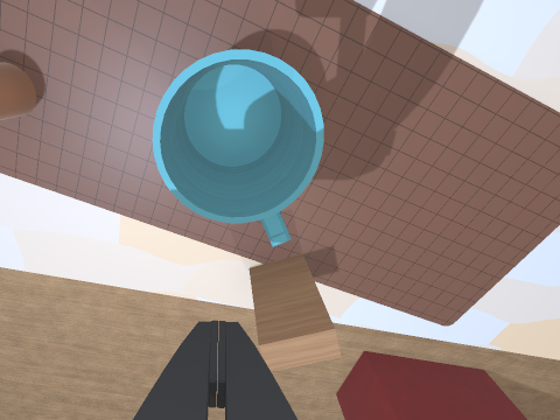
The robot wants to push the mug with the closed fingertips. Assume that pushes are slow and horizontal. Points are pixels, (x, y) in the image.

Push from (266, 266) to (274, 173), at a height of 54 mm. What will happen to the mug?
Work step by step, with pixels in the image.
In the image, it goes mostly up.
The center of mass is at (238, 137). Projected to the push's height, it's at (239, 141).
The push's line passes right of the center of mass.
Pushing up, right of the center of mass, turns it counterclockwise.
Answer: It slides, and turns counterclockwise by about 20° (seen from above).
